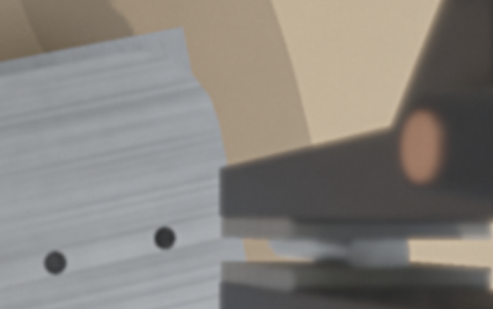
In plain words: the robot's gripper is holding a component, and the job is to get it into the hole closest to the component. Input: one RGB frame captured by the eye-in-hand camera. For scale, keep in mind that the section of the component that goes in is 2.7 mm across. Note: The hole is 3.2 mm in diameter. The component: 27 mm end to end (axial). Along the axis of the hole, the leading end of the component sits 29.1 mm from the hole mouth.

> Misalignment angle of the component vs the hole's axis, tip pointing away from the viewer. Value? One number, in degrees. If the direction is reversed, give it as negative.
0
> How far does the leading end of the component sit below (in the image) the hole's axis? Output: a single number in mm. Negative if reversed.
0
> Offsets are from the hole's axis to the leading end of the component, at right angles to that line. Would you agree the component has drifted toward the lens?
No
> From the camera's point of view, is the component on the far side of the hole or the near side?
The far side
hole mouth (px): (164, 238)
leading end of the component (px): (269, 243)
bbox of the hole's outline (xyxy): [153, 226, 176, 250]
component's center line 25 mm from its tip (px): (372, 253)
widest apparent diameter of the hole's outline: 24 px
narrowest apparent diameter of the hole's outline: 23 px
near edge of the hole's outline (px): (153, 237)
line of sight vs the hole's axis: 18°
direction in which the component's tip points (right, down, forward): [-0.19, -0.01, 0.98]
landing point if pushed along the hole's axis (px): (184, 236)
